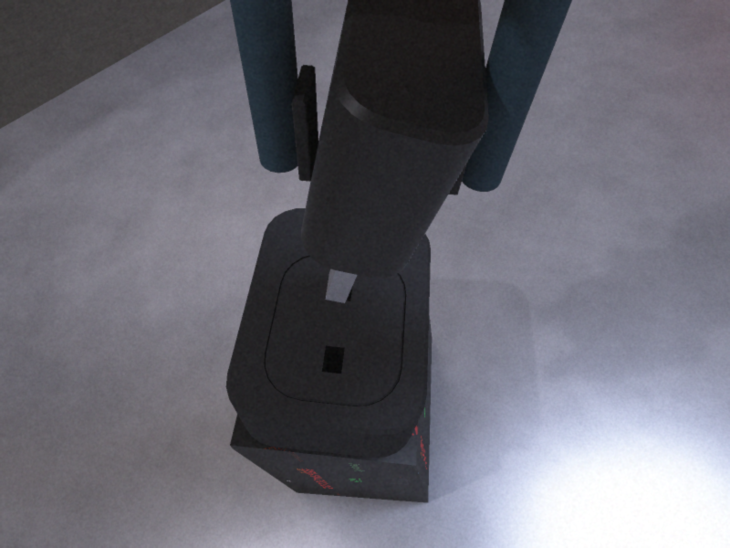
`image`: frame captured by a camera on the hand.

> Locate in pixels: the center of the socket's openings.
(338, 322)

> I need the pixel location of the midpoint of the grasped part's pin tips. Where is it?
(342, 245)

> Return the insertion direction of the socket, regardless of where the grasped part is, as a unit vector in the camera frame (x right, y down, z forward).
[-0.04, 0.54, 0.84]

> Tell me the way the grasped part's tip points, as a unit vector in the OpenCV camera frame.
[-0.23, 0.50, 0.84]

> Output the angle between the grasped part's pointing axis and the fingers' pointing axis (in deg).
11.1 deg

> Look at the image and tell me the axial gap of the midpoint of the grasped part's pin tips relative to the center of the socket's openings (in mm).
36.3 mm

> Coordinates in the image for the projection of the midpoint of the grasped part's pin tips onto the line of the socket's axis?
(338, 245)

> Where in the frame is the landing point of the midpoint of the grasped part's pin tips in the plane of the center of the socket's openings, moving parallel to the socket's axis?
(341, 322)

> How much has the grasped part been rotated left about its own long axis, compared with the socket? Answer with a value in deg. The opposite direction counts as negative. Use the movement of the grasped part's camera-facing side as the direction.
-0.6

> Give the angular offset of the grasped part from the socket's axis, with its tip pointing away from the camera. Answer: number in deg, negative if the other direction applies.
+2.4

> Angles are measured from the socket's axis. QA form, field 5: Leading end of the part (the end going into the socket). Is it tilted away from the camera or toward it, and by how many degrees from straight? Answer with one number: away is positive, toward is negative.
2.4°

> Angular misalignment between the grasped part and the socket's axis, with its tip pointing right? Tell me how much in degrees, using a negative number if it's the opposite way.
-10.9

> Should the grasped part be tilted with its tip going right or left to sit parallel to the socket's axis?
Right

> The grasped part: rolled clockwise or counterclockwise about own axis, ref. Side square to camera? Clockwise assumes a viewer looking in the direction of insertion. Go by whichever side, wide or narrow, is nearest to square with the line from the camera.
Counterclockwise
